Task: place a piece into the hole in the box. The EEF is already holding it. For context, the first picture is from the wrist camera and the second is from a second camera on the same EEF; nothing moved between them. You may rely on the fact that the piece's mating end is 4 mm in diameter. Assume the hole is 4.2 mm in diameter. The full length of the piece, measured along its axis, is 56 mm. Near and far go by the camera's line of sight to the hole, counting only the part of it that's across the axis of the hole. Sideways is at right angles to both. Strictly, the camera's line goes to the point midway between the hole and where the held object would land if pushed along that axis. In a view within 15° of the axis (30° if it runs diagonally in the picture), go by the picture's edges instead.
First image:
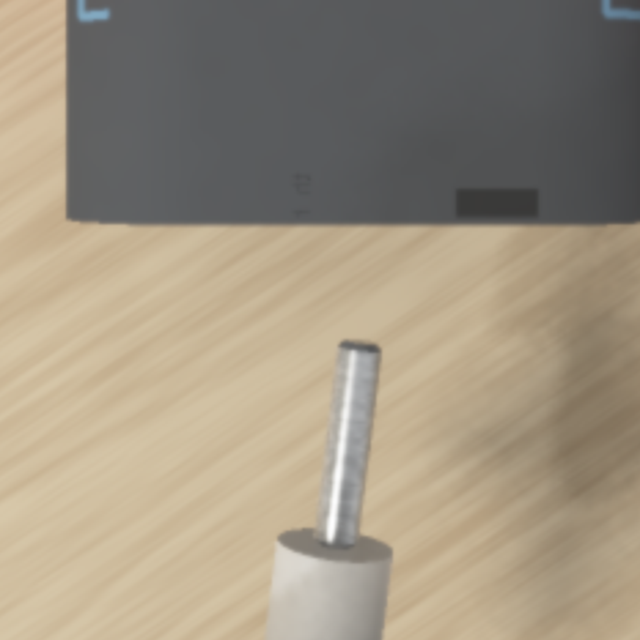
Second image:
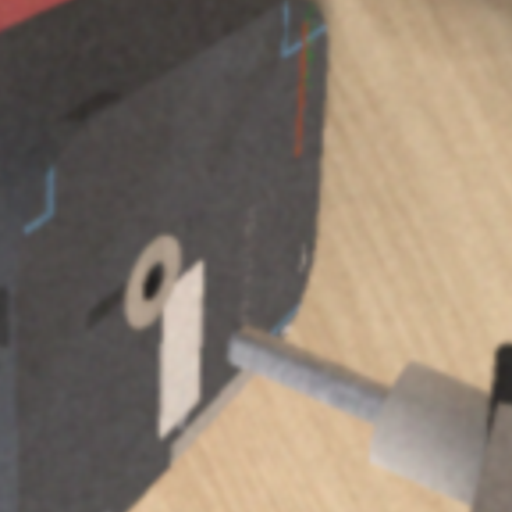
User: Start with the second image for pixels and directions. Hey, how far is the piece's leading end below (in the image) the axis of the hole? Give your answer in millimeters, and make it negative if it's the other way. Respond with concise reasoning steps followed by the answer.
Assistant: Leading end at (234, 341), hole at (153, 281)
Gap along the axis ≈ 11.3 mm
Pushed straight in, it lands at (138, 311)
Its miss has a component of 33.5 px toward the bottom of the picture
Scale that way ≈ 10.21 px/mm
Offset = 33.5 / 10.21 = 3.3 mm
Final answer: 3.3
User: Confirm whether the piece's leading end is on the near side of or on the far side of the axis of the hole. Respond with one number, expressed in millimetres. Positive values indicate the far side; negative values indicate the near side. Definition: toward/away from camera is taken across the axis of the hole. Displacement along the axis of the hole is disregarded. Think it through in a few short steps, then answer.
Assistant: The second image: leading end at (234, 341), hole at (153, 281)
The first image: leading end at (360, 341), hole at (384, 211)
Let g be the gap along the axis, d the offset away from the second image's camera, and s the offset downward in the second image
s ≈ 3.3 mm
In the second image it looks 9.6 mm out along the axis: 0.89 g + 0.46 d - 0.01 s = 9.6
In the first image it looks -2.1 mm across the axis (right is positive): -0.63 d - 0.78 s = -2.1
Solving: g = 11.2 mm, d = -0.8 mm
Final answer: -0.8
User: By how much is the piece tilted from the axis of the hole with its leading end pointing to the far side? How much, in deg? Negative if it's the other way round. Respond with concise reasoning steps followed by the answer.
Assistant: Leading end at (234, 341)
20 mm back along its center line: (411, 418)
If it were straight, that would be at (415, 396)
The difference has a component of 4.0 px to the far side
At about 2.85 px/mm, that's 4.0 / 2.85 = 1.4 mm
Its tail end leans asin(1.4 / 20) = 4° that way, so its leading end points to the near side
Final answer: -4
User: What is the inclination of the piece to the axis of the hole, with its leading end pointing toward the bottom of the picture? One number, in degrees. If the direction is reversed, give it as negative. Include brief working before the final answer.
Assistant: Leading end at (234, 341)
20 mm back along its center line: (411, 418)
If it were straight, that would be at (415, 396)
The difference has a component of 22.1 px toward the bottom of the picture
At about 10.92 px/mm, that's 22.1 / 10.92 = 2.0 mm
Its tail end leans asin(2.0 / 20) = 6° that way, so its leading end points toward the top of the picture
Final answer: -6
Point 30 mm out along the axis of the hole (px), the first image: (384, 546)
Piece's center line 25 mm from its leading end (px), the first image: (325, 624)
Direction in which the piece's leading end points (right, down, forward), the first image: [0.12, -0.99, 0.00]
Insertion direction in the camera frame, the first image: [0.00, -1.00, -0.01]
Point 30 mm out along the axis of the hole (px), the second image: (416, 360)
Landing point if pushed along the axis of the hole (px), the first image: (360, 213)
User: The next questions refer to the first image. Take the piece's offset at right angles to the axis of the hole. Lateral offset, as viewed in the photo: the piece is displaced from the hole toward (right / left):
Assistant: Left
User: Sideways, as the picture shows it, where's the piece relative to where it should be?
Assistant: Too far left
